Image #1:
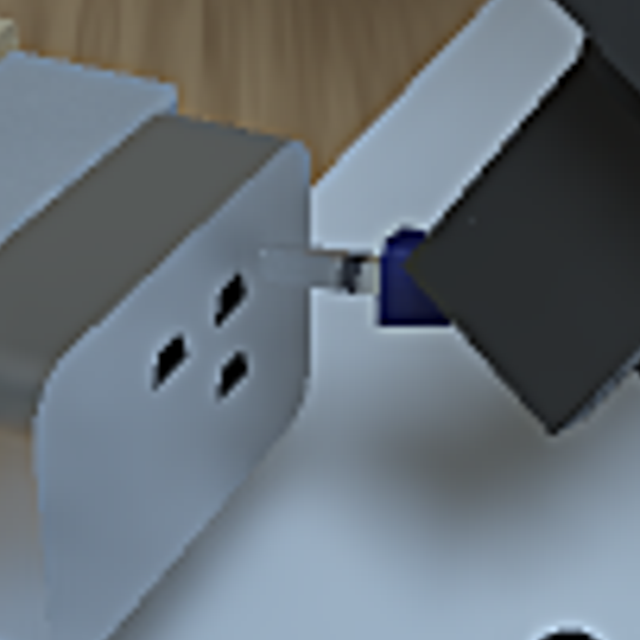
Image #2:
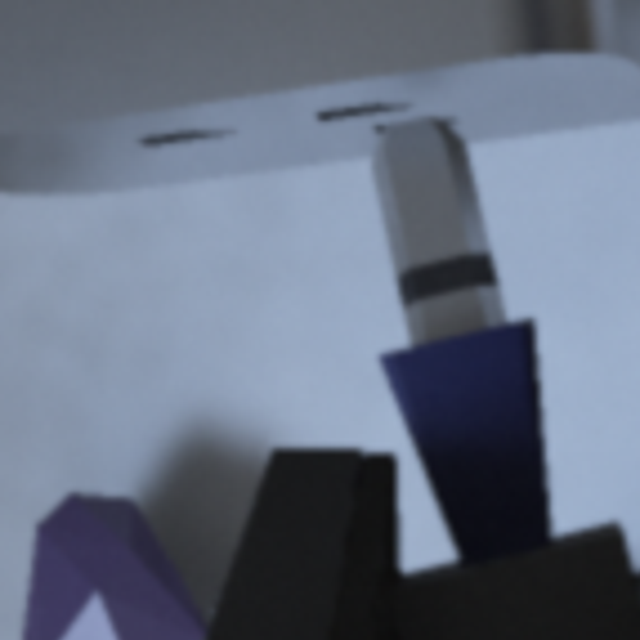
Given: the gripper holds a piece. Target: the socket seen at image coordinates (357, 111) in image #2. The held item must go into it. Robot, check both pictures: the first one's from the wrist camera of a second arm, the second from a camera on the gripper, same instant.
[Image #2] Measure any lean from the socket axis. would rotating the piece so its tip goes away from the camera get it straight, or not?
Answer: no

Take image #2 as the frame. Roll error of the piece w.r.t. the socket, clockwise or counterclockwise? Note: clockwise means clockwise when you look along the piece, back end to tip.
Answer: clockwise

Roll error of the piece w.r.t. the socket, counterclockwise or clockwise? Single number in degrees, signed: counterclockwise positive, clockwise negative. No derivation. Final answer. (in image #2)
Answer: -17

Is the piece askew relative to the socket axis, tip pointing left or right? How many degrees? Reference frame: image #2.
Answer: left, 7°

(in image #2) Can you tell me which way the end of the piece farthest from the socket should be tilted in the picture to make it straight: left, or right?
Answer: Left

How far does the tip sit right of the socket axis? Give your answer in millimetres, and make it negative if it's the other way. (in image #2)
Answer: 3

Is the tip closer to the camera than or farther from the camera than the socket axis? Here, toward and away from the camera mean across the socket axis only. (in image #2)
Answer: closer
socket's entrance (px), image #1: (230, 295)
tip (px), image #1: (263, 258)
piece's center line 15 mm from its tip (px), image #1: (396, 276)
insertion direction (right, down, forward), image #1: [-0.87, -0.25, 0.41]
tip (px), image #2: (410, 123)
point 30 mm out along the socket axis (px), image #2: (397, 561)
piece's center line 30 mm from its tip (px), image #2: (515, 585)
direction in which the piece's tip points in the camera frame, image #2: [-0.23, -0.96, 0.18]
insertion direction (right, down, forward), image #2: [-0.10, -0.99, 0.11]
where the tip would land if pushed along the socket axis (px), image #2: (407, 97)
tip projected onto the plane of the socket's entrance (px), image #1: (250, 255)
